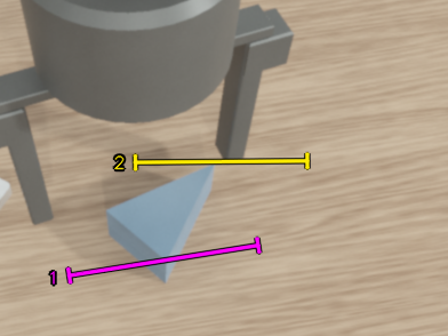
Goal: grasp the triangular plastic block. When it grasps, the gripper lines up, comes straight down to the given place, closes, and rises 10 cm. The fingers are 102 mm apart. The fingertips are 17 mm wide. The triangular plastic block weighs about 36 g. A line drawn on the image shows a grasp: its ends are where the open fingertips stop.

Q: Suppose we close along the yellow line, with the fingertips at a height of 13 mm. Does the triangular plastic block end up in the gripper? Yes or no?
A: No
